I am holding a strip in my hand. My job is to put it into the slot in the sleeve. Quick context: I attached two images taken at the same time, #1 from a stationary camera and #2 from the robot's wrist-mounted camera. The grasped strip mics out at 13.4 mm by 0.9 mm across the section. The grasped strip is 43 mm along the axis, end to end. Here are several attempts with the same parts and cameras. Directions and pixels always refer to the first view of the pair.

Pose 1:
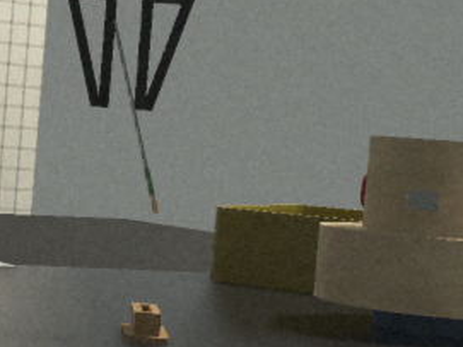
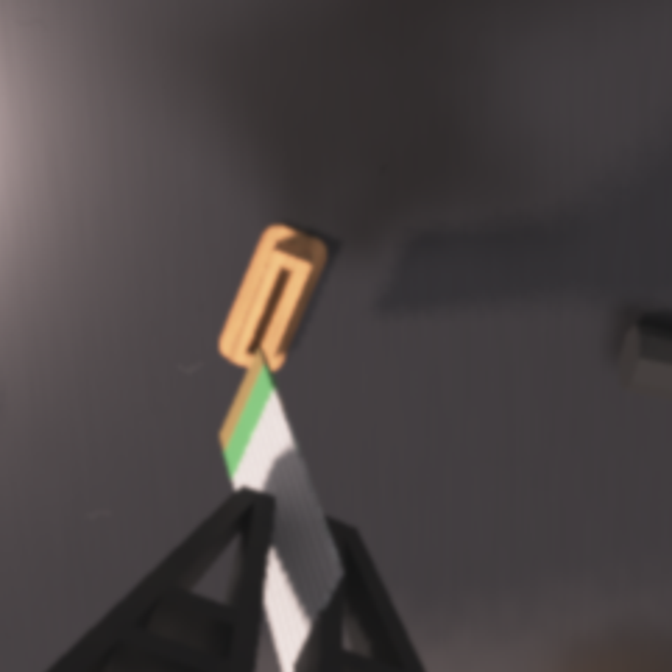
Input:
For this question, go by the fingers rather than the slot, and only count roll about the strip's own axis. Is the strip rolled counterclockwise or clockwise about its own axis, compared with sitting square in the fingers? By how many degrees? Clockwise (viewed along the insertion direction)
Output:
0°
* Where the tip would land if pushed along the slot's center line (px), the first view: [147, 306]

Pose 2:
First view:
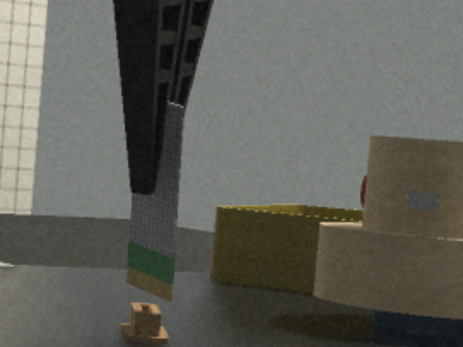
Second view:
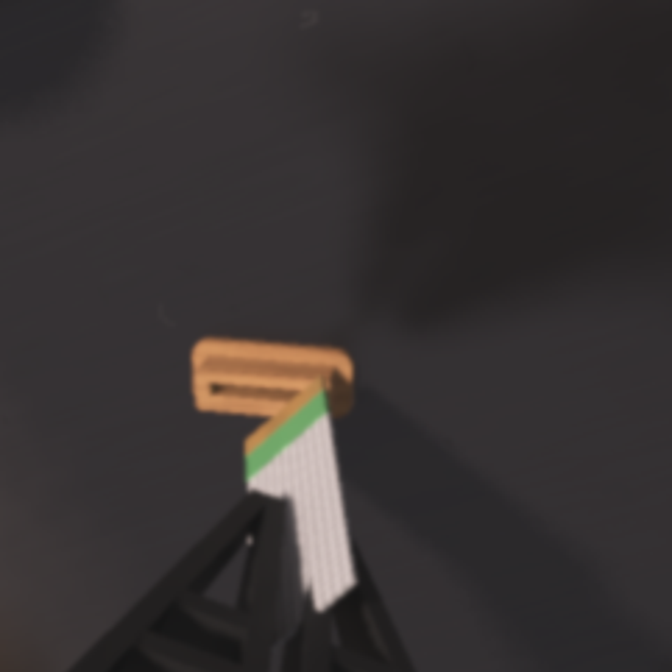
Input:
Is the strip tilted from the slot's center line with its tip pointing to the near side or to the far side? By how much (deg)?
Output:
Far side, 16°
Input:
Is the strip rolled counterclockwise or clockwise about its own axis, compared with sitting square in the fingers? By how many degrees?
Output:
Clockwise, 24°
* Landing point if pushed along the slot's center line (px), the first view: [147, 310]
